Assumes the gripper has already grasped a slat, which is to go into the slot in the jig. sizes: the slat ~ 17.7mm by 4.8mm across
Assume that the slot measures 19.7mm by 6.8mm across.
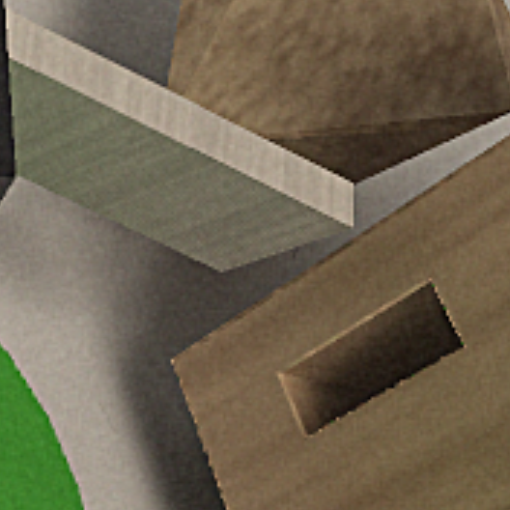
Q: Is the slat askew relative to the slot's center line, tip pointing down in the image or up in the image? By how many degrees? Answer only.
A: Down, 11°
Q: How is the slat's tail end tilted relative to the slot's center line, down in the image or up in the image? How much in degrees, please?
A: Up, 11°
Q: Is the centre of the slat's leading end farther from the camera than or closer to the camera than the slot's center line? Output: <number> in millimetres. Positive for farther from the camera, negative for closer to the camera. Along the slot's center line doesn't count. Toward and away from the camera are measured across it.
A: 6.1
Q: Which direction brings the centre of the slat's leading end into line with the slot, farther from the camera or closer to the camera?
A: Closer
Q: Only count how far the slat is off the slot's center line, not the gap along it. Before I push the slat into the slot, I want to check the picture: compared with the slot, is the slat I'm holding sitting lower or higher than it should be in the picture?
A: higher
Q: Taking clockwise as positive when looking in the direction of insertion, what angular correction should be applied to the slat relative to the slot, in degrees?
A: -17°
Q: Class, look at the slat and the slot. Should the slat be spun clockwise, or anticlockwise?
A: anticlockwise
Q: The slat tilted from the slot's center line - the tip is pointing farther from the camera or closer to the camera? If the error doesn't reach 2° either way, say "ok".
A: Closer
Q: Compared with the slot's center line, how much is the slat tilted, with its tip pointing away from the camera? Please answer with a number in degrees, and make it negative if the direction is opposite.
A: -10
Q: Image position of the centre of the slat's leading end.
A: (286, 230)
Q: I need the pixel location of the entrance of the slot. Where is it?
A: (365, 360)
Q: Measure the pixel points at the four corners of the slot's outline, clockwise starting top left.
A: (279, 373), (429, 280), (461, 345), (305, 435)
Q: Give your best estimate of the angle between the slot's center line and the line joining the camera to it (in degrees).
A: 38°
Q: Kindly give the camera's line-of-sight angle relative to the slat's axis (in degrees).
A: 52°
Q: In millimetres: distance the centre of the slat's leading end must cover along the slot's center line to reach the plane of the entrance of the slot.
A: 6.8 mm
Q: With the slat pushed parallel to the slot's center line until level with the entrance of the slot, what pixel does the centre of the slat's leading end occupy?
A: (331, 241)
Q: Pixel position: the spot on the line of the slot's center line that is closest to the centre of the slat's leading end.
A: (319, 350)
